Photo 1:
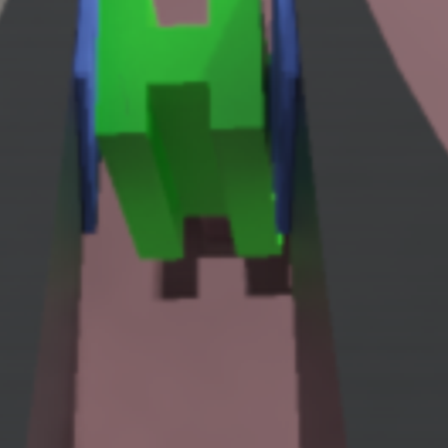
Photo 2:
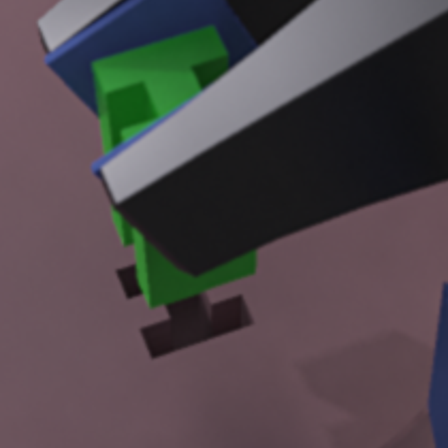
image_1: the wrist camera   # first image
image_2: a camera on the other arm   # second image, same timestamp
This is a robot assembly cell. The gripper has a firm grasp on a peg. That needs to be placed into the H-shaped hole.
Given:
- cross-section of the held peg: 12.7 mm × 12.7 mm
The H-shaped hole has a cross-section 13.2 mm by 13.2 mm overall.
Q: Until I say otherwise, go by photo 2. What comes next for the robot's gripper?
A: It's lined up and straight, so slide it straight in.
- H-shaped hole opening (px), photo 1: (220, 231)
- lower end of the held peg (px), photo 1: (209, 190)
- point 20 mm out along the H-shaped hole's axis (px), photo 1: (201, 151)
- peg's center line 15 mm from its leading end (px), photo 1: (194, 123)
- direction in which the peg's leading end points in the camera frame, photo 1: [0.10, 0.46, 0.88]
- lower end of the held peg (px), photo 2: (183, 246)
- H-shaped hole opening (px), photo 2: (184, 296)
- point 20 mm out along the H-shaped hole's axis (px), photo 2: (179, 205)
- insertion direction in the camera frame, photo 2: [0.01, 0.47, 0.88]
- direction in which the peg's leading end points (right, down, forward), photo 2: [0.01, 0.47, 0.88]
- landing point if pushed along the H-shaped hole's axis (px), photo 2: (186, 296)
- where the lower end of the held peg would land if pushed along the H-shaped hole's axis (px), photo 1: (220, 234)

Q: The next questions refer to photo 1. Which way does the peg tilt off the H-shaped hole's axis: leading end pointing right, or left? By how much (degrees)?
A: 0 degrees
